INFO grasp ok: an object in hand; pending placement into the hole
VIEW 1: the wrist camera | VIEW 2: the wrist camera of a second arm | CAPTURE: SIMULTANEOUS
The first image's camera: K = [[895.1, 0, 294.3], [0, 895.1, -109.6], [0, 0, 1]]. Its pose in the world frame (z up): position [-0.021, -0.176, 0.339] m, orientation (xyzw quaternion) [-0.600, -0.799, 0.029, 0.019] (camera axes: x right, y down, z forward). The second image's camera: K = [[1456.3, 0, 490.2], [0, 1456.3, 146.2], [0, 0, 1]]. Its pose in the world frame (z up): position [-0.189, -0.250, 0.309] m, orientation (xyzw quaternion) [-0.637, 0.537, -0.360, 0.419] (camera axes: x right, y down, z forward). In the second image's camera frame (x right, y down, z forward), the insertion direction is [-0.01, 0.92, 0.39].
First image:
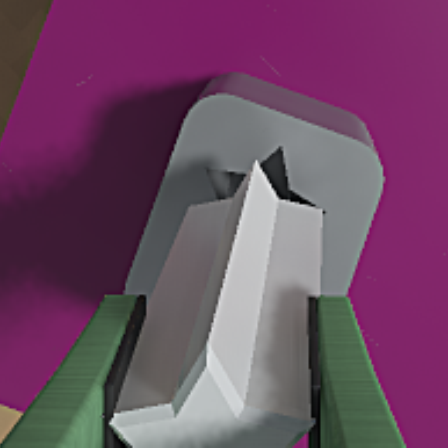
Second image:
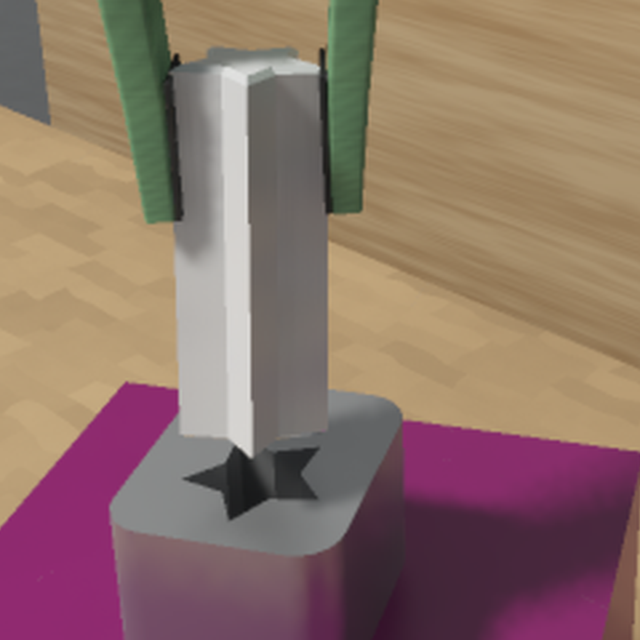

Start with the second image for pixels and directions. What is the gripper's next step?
Tilt the object's back end 3 deg left and 6 deg towards the camera, pivoting on its leading end. Twist it 19 deg clockwise, as seen from its back end. Then push it straight in.
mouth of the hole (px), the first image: (258, 210)
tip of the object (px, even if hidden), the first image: (256, 226)
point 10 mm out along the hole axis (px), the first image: (256, 224)
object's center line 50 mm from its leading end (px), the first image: (227, 362)
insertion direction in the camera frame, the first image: [0.00, 0.07, 1.00]
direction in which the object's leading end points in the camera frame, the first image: [0.04, -0.03, 1.00]
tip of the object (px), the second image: (255, 426)
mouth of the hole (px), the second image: (258, 475)
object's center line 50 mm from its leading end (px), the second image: (251, 177)
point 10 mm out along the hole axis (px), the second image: (255, 431)
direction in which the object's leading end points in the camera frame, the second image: [-0.03, 0.96, 0.29]
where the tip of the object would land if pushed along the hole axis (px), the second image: (258, 474)
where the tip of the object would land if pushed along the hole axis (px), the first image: (258, 211)
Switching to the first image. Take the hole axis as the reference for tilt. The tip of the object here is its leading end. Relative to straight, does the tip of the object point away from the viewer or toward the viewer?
toward
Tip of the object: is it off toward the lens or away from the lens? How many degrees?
Toward the lens, 6°
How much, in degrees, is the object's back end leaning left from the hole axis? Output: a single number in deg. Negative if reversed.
+1
